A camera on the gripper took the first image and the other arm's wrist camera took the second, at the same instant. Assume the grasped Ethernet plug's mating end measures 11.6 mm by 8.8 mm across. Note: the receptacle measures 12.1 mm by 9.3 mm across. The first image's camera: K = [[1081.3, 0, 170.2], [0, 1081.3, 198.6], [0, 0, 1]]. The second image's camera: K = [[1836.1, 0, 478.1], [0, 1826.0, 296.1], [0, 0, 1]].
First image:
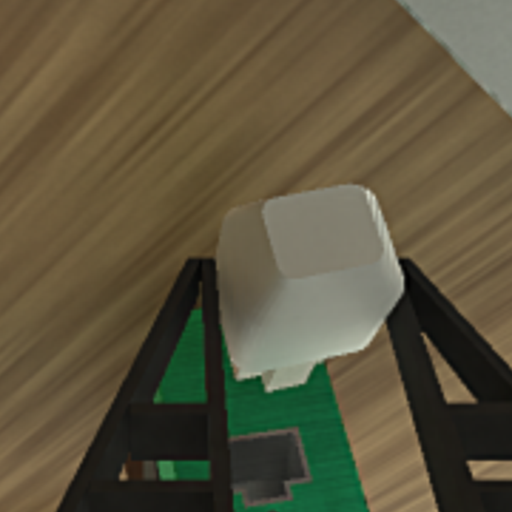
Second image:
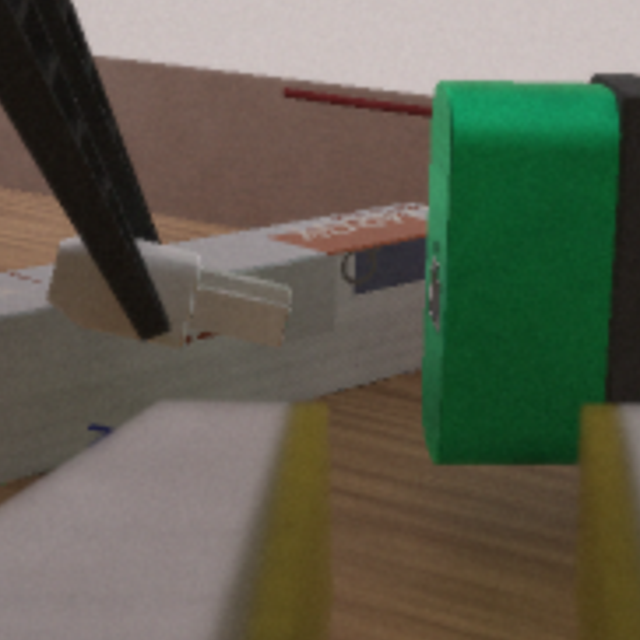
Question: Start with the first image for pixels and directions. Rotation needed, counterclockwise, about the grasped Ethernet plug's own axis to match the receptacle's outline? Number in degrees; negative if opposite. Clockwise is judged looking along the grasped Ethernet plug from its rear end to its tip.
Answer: -3.6
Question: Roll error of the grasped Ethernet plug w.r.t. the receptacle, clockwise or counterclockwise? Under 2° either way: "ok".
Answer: counterclockwise
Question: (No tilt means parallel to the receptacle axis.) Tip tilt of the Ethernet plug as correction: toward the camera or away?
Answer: As correction, the tip should be tilted 12.4° toward the camera.
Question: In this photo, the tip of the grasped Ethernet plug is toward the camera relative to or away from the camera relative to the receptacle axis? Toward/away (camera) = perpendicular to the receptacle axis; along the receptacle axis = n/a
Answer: away
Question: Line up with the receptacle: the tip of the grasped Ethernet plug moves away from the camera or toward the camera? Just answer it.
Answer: toward
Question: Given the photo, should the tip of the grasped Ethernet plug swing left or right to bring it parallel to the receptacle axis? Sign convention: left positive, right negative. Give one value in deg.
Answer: -4.4
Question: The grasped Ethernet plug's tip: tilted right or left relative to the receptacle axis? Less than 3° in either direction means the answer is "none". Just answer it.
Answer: left
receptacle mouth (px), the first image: x=258, y=461
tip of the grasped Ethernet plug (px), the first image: x=273, y=347
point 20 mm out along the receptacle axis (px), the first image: x=271, y=393
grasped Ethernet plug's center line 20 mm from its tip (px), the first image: x=296, y=291
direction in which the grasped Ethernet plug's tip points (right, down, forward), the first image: [-0.04, 0.43, 0.90]
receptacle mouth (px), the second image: x=434, y=298
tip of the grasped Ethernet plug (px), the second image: x=283, y=321
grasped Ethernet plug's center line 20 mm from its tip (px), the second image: x=160, y=293
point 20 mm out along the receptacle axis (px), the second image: x=311, y=297
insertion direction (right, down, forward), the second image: [0.99, 0.01, 0.15]
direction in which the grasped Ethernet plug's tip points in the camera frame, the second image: [0.95, 0.22, 0.21]
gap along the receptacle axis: 24 mm
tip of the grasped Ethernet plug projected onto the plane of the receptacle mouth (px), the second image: x=433, y=322
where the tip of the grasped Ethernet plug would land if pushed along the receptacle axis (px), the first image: x=258, y=433
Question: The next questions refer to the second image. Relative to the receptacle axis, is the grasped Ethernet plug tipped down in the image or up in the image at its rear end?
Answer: up
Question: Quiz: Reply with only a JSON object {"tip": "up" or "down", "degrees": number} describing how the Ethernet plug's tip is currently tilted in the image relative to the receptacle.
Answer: {"tip": "down", "degrees": 12.5}
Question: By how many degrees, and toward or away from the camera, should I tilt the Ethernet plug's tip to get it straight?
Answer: 3.8 degrees, toward the camera.
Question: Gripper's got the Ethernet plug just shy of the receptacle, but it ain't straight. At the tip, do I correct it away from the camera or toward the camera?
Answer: Toward
